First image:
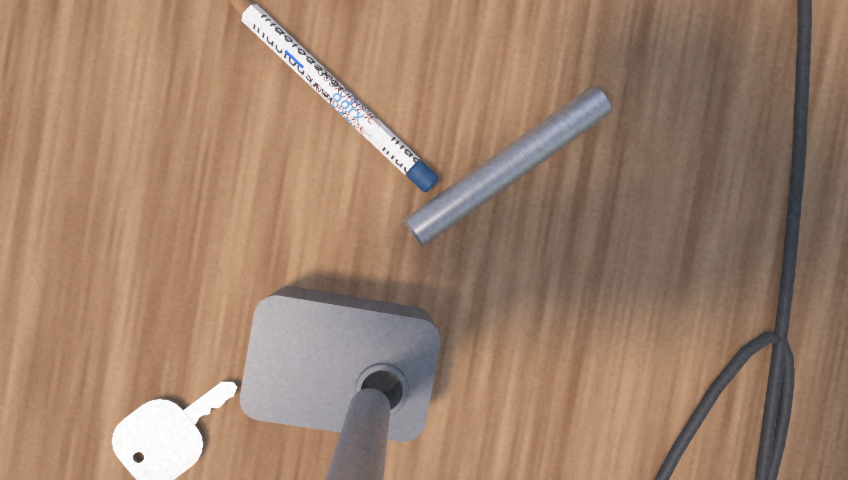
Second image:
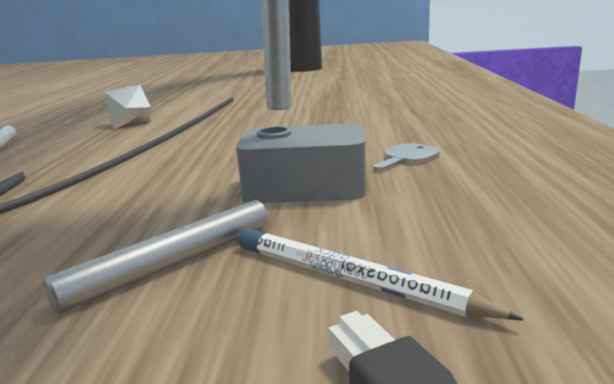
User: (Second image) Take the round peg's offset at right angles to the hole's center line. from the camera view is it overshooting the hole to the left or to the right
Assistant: to the right
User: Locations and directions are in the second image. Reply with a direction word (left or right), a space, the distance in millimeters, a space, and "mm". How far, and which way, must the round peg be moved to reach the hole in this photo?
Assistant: left 3.3 mm
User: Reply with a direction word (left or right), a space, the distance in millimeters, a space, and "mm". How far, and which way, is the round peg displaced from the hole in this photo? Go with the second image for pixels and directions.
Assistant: right 3.3 mm
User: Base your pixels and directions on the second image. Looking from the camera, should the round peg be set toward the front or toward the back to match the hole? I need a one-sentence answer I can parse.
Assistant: It should be set toward the front.
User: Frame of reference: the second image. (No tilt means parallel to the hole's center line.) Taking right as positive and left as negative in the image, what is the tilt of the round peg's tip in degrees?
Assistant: -2.5°
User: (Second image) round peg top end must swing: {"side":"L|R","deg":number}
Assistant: {"side":"L","deg":2.5}
